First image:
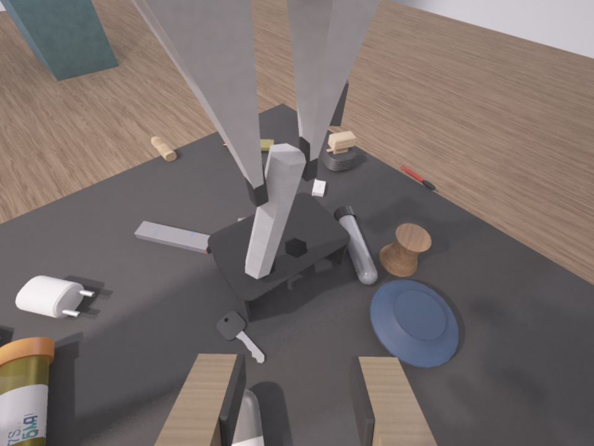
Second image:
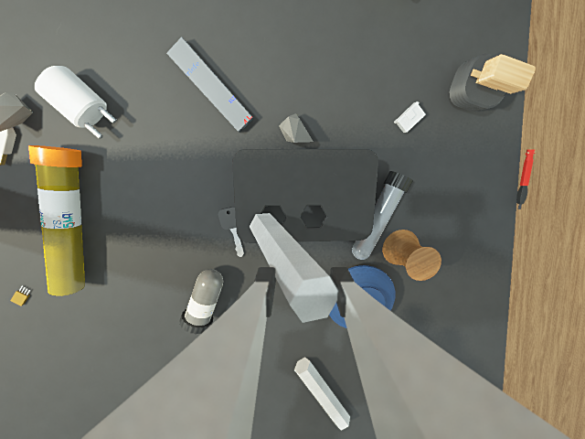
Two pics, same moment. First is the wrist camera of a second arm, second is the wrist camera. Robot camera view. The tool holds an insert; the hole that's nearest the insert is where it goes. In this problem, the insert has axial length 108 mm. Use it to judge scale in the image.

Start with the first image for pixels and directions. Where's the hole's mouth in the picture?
(263, 265)

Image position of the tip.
(257, 267)

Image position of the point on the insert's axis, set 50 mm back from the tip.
(268, 226)

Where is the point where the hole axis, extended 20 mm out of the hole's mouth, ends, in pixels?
(262, 252)

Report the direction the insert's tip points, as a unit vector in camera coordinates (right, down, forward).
[-0.26, 0.69, 0.67]

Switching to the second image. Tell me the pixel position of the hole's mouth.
(272, 217)

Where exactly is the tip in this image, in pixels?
(263, 225)

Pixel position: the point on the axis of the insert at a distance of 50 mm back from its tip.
(279, 247)

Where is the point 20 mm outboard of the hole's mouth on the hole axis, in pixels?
(272, 223)

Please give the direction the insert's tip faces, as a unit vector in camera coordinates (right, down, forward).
[-0.31, -0.26, 0.92]

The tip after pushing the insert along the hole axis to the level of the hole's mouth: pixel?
(263, 222)

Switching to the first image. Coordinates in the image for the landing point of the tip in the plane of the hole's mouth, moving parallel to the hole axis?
(257, 273)

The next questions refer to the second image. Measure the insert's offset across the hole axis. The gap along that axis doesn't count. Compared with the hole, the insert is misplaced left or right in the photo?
Left

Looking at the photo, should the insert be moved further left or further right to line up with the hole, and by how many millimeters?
Further right, 7.8 mm

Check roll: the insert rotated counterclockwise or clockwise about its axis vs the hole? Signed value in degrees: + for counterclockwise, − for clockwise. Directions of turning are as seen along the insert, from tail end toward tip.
0.0

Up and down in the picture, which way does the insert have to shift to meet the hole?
Up

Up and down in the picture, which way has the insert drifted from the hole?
Down

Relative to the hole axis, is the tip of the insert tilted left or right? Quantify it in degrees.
left, 13.5 degrees

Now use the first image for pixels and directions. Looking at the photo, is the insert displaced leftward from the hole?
Yes

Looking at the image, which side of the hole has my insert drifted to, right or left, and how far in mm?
Left, 5.4 mm
